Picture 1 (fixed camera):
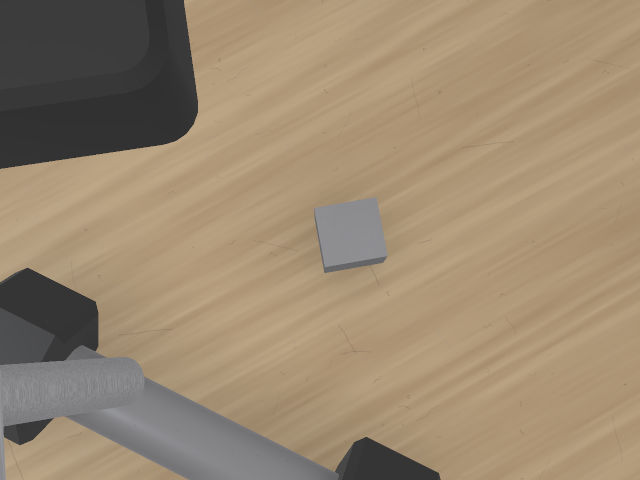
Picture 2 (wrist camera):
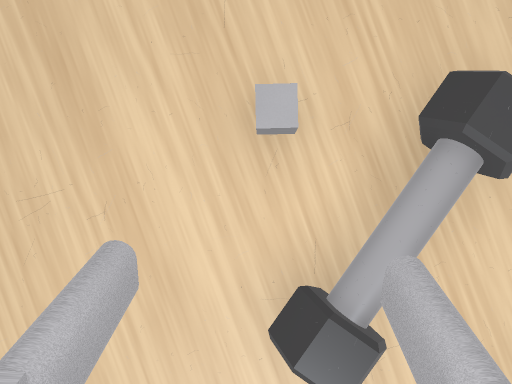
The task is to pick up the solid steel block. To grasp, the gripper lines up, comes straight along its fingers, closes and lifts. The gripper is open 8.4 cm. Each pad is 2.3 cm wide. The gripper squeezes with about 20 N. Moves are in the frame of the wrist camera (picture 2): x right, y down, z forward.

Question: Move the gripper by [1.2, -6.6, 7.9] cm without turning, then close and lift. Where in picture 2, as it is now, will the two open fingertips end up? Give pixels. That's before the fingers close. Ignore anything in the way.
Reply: [204, 123] and [355, 130]

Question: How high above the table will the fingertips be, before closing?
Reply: 0.7 cm

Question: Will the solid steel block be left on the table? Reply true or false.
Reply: false

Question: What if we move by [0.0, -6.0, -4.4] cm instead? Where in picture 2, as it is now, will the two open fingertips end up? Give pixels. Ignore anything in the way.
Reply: [76, 47] and [450, 62]

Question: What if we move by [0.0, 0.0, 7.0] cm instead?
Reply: [180, 242] and [336, 250]
